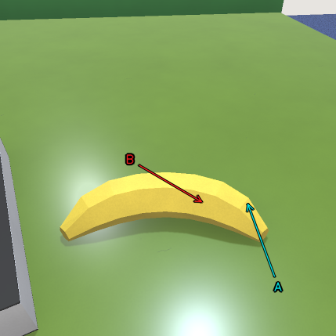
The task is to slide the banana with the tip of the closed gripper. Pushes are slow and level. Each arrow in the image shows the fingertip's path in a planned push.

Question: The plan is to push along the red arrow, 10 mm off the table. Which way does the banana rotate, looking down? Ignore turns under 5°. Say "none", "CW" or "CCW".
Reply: CW
